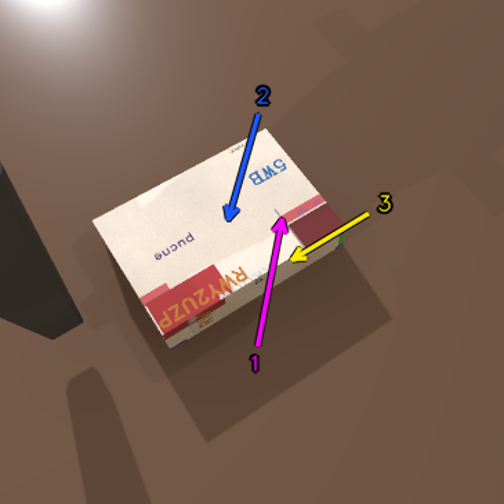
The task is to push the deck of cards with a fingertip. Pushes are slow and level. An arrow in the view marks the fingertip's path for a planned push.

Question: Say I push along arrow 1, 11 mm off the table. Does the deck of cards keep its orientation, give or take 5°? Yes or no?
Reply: No
